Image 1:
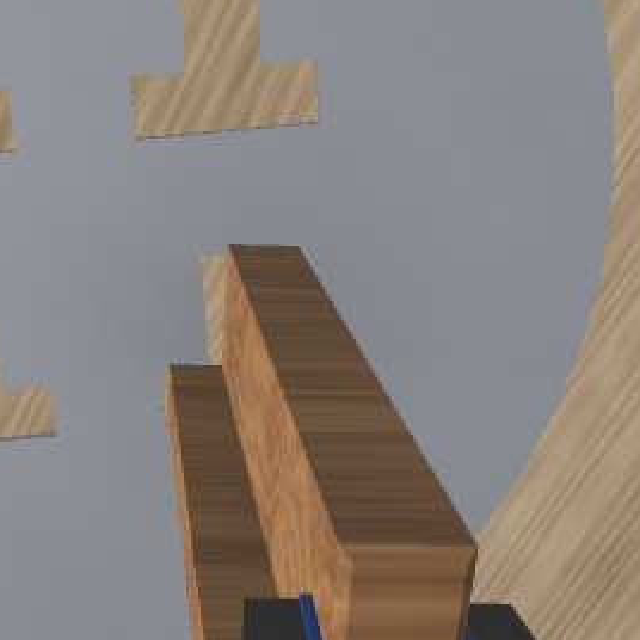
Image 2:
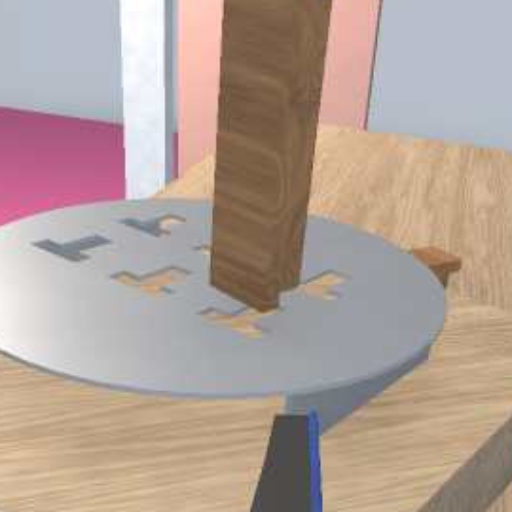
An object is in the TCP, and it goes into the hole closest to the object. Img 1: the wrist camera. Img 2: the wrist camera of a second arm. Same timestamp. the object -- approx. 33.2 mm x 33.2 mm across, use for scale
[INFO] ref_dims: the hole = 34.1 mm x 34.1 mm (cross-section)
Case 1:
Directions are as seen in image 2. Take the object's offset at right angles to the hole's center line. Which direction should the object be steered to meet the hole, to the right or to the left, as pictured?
It should be steered to the left.

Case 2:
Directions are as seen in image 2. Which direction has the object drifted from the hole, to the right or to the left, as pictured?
It has drifted to the right.

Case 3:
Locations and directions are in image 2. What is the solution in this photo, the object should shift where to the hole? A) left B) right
A

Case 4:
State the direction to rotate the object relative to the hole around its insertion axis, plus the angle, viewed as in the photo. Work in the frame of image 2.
counterclockwise, 7°

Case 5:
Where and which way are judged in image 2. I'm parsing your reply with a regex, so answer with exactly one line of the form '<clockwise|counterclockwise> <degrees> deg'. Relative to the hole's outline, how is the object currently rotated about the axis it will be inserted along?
clockwise 7 deg

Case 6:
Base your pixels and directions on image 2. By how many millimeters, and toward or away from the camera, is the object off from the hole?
2.0 mm away from the camera.

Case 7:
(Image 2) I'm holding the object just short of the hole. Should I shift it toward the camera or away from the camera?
I should shift it toward the camera.

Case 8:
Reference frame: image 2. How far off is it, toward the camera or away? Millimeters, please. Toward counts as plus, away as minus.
-2.0 mm
